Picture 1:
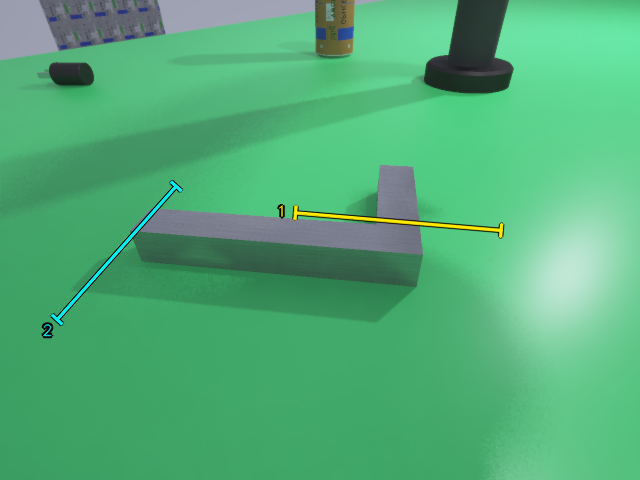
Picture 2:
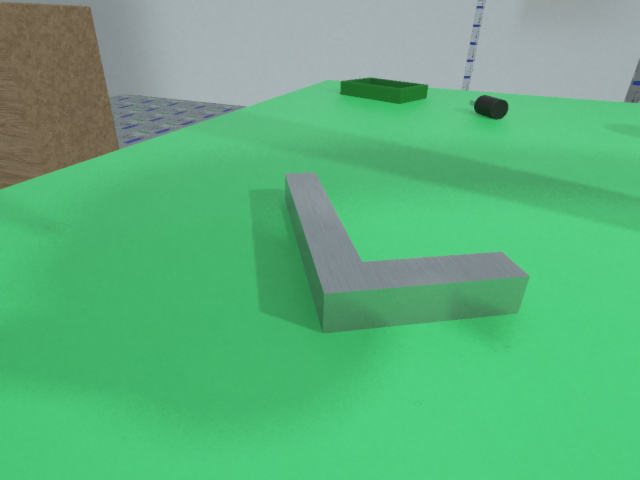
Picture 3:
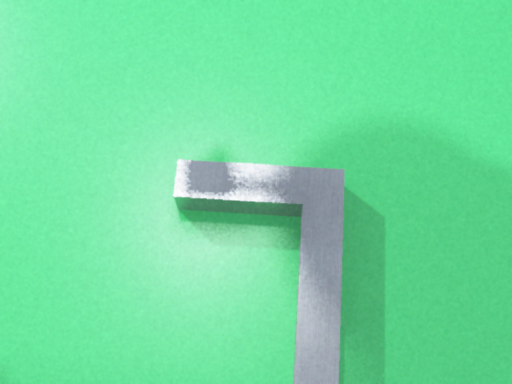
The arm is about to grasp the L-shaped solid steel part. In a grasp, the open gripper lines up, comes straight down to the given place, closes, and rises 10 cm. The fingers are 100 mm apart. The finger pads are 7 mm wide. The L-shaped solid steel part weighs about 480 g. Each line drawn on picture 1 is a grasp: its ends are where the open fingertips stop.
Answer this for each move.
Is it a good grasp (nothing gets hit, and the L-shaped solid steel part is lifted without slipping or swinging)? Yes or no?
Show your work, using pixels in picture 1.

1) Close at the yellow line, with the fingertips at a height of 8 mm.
Open fingertips: (295, 212) and (501, 230)
Way in: clear.
The fingers overlap it by 10 mm from their tips.
Width at the pads: 18 mm
Once gripped, the pads press on it head-on.
Weight: about 480 g
Center of mass: (318, 231), 40 mm horizontally from the middle of where it's gripped
The pads can hold that.
Answer: Yes
